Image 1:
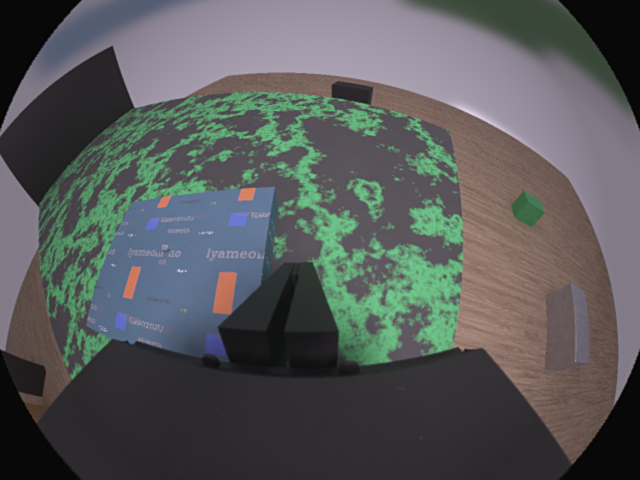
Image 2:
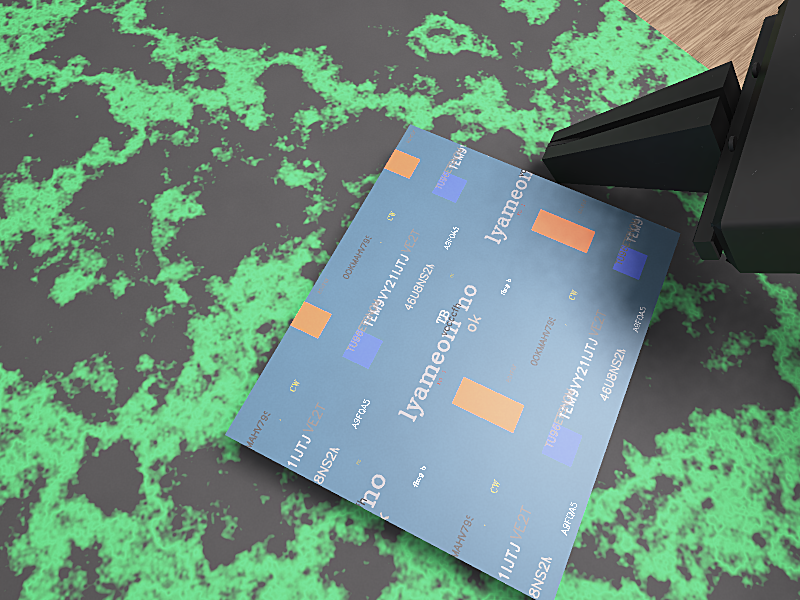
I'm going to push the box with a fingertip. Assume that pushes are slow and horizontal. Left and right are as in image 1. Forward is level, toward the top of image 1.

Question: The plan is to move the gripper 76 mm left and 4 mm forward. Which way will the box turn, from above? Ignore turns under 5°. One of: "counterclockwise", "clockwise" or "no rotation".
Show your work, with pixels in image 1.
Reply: The push goes from (299, 273) to (188, 264).
In image 1, it goes mostly left.
The center of mass is at (168, 267).
The push's line passes through the center of mass.
Pushing left, through the center of mass, slides it with almost no turn.
Answer: no rotation
